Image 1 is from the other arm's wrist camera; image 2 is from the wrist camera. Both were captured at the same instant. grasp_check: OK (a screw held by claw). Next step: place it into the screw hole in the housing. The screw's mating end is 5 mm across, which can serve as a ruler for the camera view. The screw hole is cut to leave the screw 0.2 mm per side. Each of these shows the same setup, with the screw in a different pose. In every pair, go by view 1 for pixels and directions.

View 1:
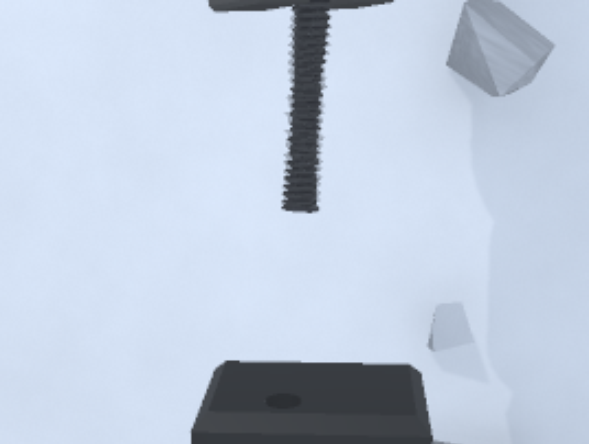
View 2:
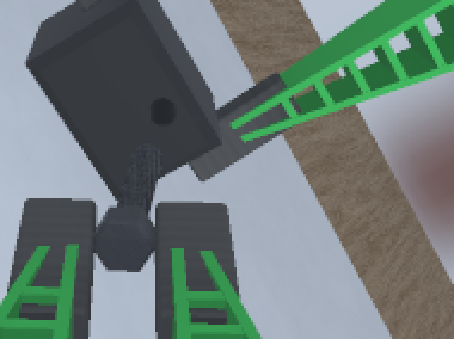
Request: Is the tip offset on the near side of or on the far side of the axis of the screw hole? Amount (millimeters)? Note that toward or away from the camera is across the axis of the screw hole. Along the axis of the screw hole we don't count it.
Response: Far side, 1.7 mm
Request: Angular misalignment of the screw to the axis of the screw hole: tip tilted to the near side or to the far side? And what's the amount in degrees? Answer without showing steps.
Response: Near side, 5°

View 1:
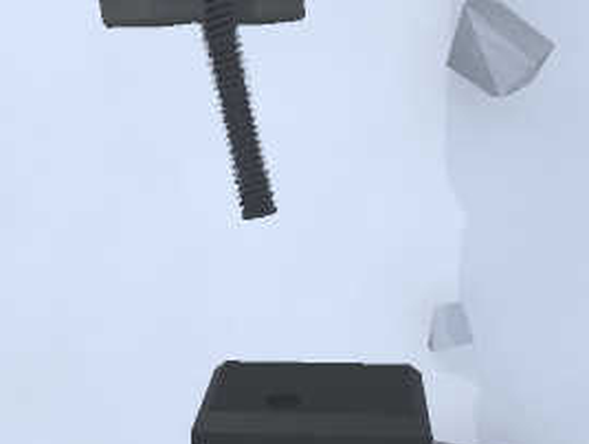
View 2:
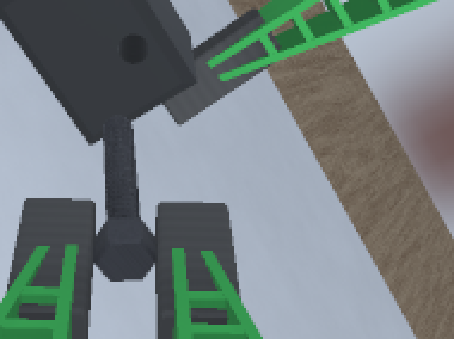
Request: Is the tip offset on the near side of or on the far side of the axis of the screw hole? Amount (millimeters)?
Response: Far side, 5.0 mm
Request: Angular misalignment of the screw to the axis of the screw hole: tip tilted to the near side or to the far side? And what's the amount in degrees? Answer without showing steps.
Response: Near side, 5°

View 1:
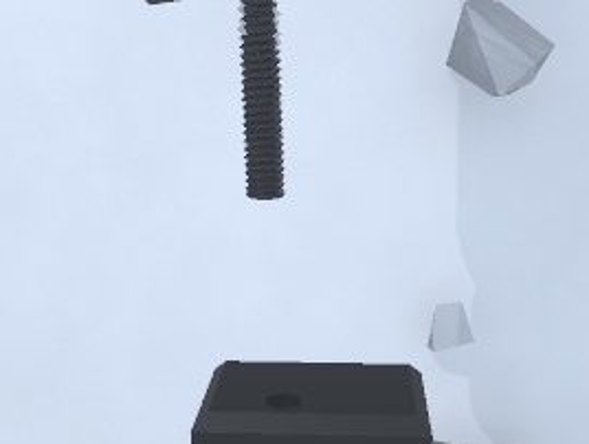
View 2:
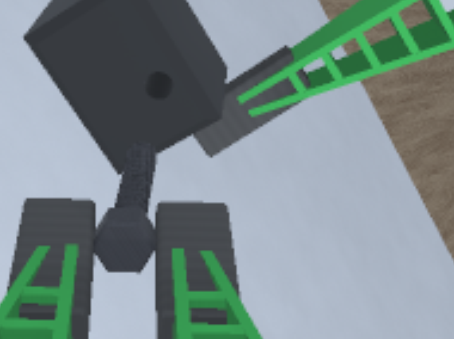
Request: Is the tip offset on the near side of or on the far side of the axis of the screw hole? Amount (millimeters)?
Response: Far side, 1.4 mm
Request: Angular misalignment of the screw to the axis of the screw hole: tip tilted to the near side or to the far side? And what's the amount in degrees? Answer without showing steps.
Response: Far side, 2°
